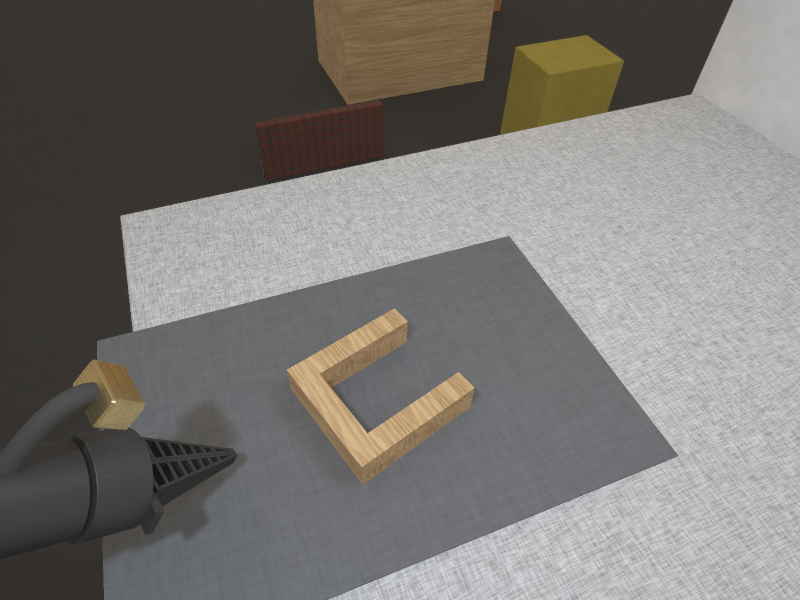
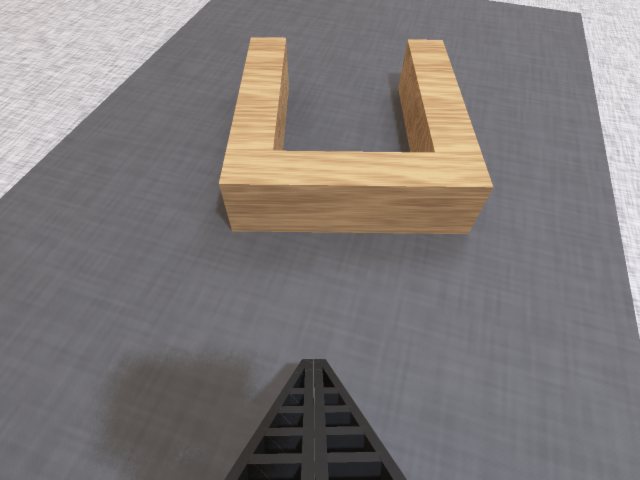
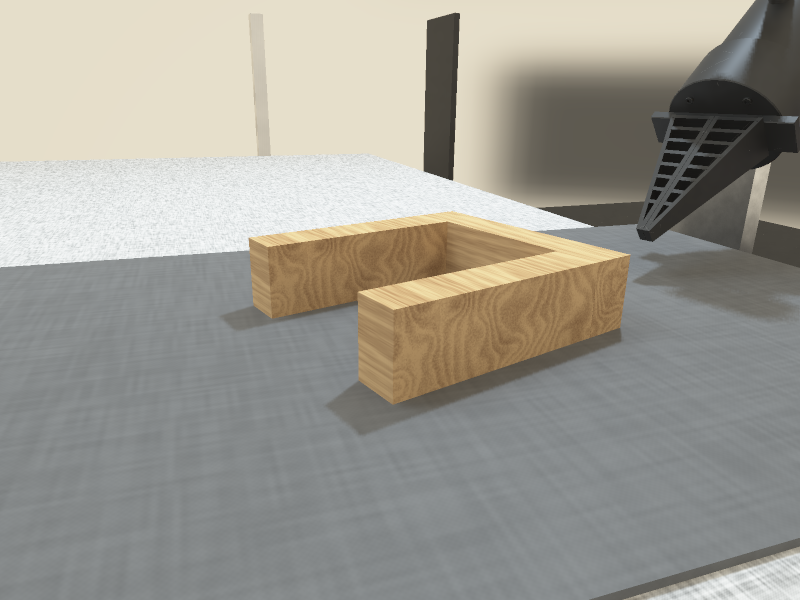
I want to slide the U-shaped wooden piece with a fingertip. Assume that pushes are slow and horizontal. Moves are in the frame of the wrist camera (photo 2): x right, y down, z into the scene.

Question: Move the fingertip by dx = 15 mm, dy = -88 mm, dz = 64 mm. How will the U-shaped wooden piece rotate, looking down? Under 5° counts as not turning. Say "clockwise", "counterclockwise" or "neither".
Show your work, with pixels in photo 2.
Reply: The push goes from [313, 370] to [345, 155].
In photo 2, it goes mostly up.
The center of mass is at [349, 139]. Projected to the push's height, it's at [350, 127].
The push's line passes through the center of mass.
Pushing up, through the center of mass, slides it with almost no turn.
Answer: neither

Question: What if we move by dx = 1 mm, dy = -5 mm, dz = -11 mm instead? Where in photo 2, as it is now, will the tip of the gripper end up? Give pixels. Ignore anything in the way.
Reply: [316, 364]

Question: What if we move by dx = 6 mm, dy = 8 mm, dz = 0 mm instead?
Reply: [330, 394]

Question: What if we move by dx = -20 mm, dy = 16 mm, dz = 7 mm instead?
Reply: [259, 409]

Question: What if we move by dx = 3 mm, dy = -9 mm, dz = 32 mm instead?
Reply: [320, 324]

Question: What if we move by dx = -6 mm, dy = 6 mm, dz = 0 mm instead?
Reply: [297, 386]

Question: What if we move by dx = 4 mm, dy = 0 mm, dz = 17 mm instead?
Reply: [324, 355]
